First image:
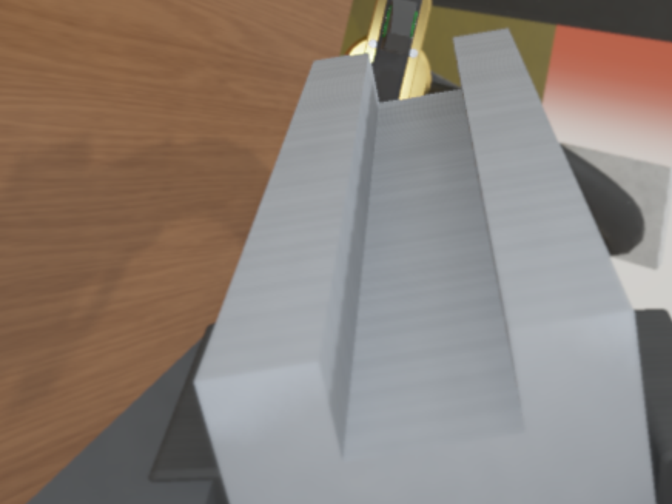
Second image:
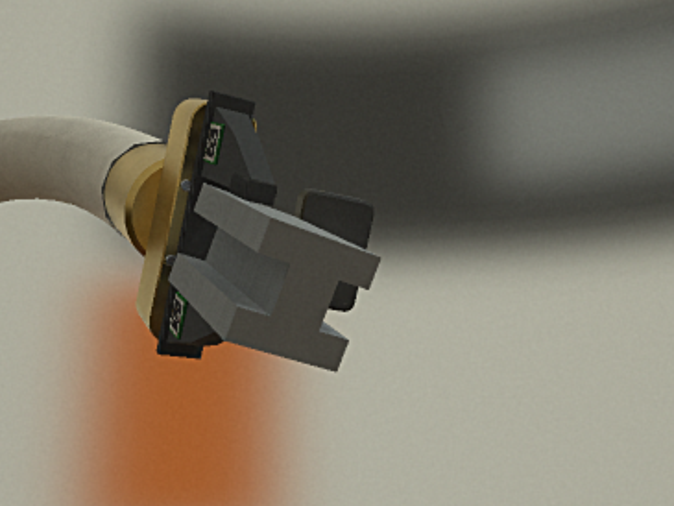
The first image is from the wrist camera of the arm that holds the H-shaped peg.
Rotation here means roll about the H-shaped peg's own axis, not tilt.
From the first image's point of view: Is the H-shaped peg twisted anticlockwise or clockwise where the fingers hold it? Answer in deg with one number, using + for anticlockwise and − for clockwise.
+9
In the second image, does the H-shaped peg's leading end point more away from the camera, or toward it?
Toward
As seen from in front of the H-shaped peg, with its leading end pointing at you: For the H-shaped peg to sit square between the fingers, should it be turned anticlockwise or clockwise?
Anticlockwise
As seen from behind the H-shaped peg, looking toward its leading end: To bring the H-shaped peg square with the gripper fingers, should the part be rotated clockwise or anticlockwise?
Clockwise
